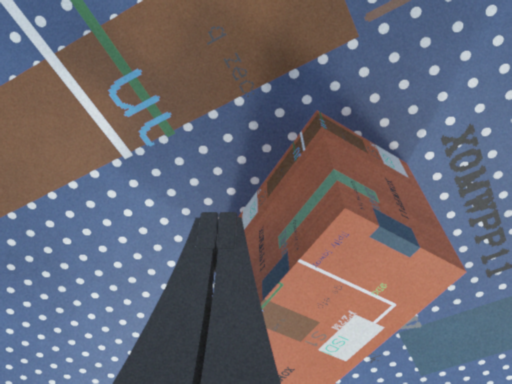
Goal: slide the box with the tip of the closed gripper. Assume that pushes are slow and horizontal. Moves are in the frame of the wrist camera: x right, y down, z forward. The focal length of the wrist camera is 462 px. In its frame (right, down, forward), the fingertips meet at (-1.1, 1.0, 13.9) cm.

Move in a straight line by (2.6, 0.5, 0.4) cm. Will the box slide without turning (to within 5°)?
No.

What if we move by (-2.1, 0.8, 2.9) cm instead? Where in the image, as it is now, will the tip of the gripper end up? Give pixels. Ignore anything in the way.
(168, 239)

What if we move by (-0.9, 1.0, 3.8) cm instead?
(203, 242)

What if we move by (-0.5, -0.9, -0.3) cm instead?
(200, 195)

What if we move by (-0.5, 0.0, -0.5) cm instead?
(200, 225)
